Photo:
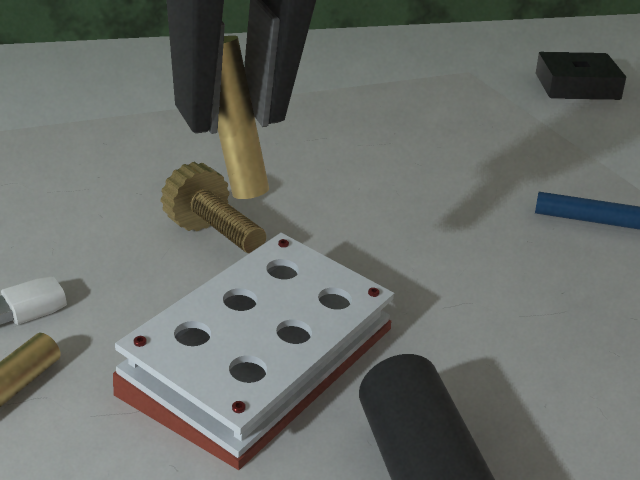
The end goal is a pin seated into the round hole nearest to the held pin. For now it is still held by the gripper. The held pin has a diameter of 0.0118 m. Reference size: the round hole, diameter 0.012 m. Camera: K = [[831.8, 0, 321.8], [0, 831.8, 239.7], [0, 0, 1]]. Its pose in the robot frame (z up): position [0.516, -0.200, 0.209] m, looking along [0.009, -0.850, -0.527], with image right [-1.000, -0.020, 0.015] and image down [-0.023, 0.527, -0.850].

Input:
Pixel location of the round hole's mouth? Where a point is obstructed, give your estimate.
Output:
(240, 299)

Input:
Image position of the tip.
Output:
(250, 191)

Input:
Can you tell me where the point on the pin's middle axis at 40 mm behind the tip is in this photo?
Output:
(223, 66)

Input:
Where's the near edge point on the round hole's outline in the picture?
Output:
(239, 310)

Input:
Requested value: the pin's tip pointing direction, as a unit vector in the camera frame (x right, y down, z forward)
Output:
[0.16, 0.89, 0.41]

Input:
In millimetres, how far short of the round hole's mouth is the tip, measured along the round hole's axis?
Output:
45 mm

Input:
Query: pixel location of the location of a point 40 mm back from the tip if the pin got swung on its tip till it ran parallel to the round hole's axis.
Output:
(259, 74)

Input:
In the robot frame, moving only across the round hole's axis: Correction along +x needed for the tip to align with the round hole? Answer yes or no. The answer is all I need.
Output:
Yes

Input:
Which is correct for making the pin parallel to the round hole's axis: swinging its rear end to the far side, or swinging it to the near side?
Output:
Near side

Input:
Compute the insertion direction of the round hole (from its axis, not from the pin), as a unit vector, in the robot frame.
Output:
[0.10, -0.07, -0.99]

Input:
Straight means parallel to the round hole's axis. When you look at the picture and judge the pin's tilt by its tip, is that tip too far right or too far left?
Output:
The tip is too far right.

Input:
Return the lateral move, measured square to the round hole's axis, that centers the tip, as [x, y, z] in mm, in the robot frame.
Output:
[0.8, -0.3, 0.1]
